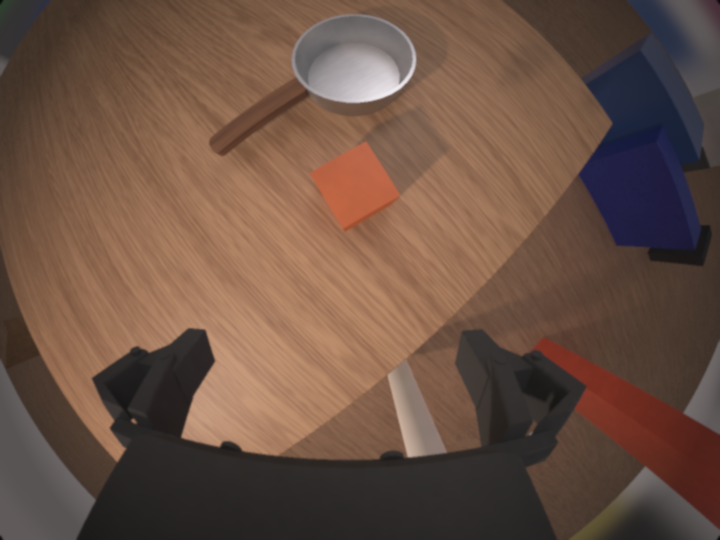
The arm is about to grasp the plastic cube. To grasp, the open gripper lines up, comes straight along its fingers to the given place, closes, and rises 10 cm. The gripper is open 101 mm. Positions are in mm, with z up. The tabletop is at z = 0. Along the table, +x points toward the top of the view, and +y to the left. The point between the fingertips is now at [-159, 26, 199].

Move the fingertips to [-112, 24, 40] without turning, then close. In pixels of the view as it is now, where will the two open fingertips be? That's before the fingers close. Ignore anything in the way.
[292, 237] and [399, 237]

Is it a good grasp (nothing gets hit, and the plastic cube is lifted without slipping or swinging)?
No.

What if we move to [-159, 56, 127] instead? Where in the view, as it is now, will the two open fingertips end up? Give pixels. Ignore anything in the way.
[222, 307] and [372, 308]

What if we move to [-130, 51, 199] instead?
[157, 277] and [396, 277]

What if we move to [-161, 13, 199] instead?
[237, 352] and [485, 349]

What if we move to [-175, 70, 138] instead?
[200, 332] and [349, 338]
